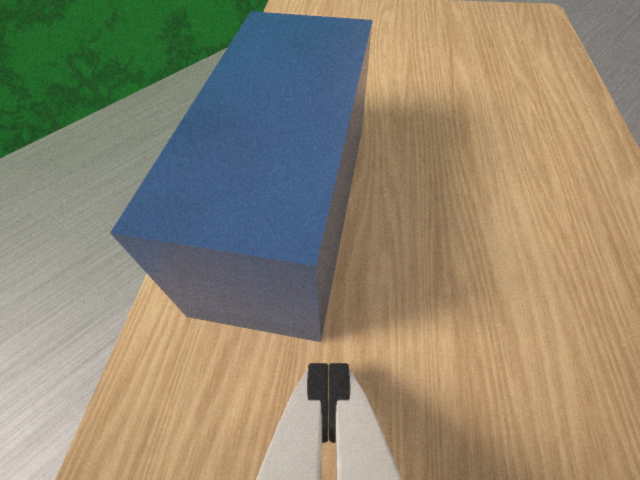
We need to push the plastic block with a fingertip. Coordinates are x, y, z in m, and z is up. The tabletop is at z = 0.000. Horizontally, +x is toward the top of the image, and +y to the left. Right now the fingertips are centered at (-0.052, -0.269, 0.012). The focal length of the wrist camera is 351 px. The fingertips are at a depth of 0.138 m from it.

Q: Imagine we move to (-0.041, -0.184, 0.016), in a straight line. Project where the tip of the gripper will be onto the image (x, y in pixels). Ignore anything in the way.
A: (117, 341)

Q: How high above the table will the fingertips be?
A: 0.016 m

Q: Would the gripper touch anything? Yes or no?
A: No

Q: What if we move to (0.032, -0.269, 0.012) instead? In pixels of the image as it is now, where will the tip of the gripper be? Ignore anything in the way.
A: (326, 203)
